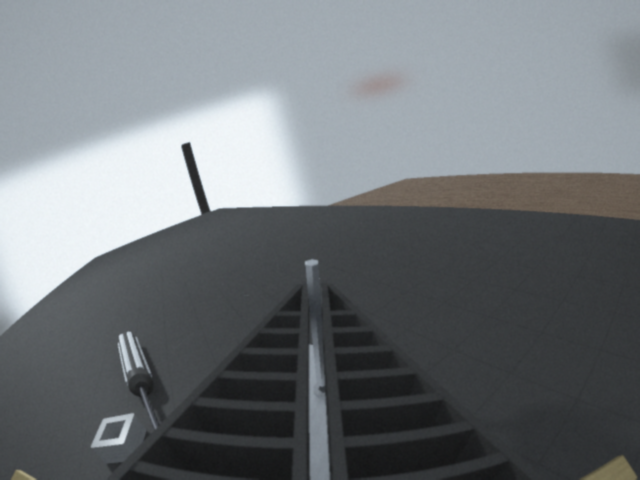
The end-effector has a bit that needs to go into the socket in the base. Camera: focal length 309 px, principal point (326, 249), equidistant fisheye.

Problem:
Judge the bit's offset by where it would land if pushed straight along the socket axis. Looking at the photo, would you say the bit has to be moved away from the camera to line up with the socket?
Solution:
Yes
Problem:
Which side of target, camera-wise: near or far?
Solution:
Near.
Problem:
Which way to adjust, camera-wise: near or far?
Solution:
Far.
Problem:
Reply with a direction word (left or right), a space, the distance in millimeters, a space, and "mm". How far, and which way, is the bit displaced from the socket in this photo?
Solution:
left 0.9 mm
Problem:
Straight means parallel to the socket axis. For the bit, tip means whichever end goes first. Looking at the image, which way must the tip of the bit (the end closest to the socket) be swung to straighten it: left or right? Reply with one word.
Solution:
left
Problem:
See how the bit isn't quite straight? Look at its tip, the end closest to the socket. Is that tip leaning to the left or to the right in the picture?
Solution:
Right
